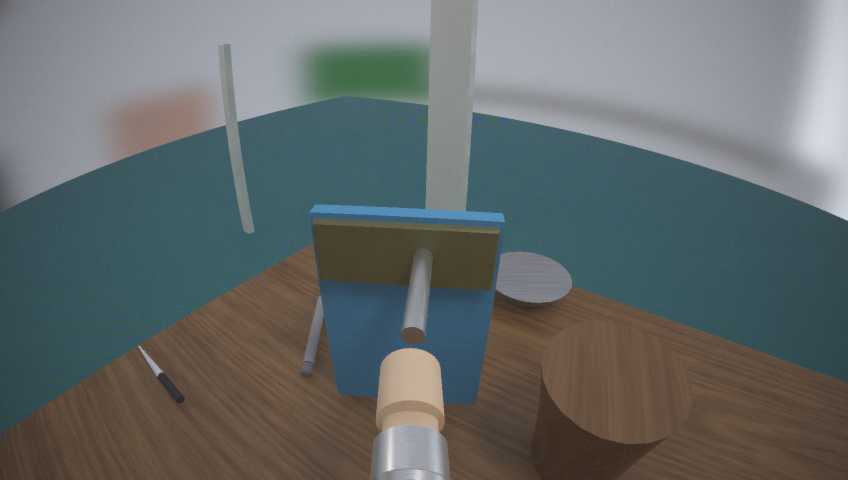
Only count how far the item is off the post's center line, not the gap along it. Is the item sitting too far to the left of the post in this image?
No
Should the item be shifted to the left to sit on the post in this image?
Yes
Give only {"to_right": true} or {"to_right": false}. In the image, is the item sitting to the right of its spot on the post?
{"to_right": true}
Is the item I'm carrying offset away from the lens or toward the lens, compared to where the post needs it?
It's offset toward the lens.
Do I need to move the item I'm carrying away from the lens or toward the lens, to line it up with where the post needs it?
I need to move it away from the lens.
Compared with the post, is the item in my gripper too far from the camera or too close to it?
It's too close to the camera.
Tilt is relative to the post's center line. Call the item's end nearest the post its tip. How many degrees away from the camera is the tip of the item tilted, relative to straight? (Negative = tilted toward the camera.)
5.6°
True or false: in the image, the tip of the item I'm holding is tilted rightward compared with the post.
False
